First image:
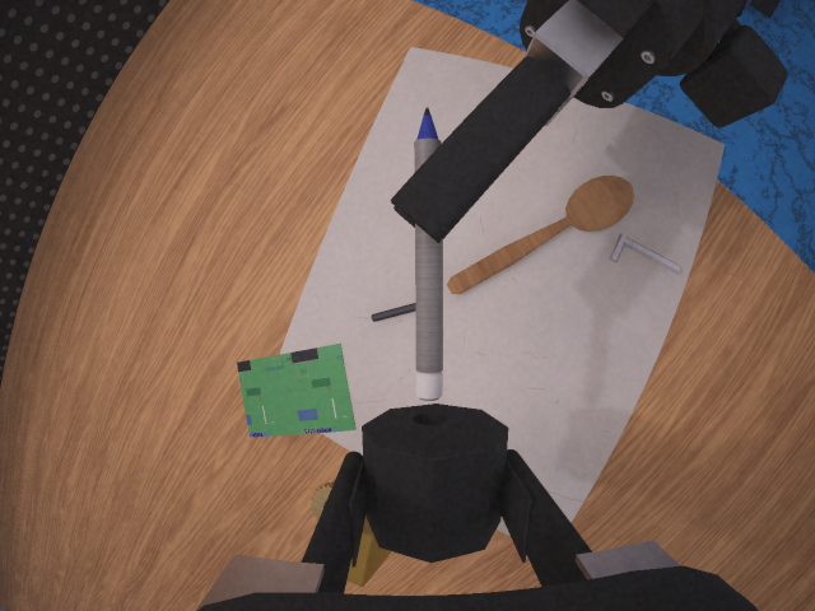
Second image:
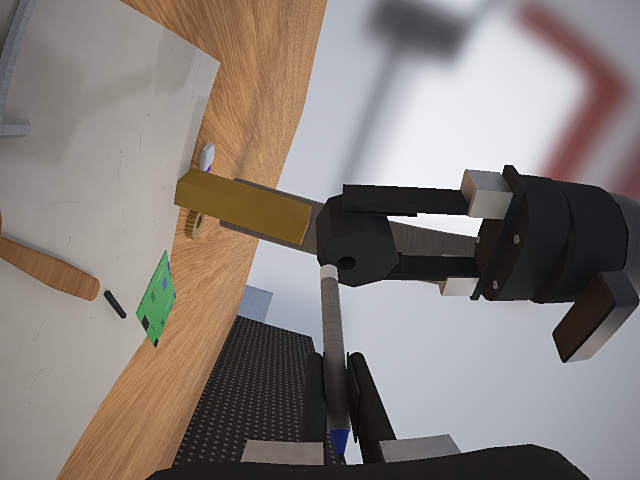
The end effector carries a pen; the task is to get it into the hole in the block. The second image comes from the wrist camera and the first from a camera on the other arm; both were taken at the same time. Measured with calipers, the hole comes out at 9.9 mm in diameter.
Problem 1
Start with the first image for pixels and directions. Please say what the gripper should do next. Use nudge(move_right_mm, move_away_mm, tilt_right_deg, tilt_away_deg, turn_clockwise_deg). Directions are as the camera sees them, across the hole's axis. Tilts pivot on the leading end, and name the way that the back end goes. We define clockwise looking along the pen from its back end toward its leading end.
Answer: nudge(0.1, -9.2, 0, 0, 0)
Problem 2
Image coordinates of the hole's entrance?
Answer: x=429, y=418
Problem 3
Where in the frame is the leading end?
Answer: x=429, y=397
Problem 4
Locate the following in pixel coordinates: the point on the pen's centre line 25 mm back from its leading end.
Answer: x=429, y=318
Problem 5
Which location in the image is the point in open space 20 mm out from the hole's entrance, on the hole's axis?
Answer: x=429, y=352
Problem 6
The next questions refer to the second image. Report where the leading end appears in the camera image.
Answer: x=328, y=268
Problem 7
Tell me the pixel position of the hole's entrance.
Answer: x=346, y=263
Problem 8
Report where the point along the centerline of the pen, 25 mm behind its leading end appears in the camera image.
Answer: x=331, y=310
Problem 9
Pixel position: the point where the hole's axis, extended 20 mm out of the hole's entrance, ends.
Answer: x=350, y=295
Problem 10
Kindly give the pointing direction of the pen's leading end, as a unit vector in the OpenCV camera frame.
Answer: [-0.03, -0.67, 0.74]
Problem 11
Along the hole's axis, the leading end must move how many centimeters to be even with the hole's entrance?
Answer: 0.35 cm
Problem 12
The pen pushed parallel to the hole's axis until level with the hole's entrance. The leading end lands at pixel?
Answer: x=327, y=263
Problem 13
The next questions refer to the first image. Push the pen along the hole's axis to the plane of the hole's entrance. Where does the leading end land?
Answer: x=429, y=408
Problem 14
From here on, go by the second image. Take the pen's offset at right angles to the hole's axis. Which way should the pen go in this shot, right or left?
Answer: It should go right.
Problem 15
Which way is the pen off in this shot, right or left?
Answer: It's off to the left.
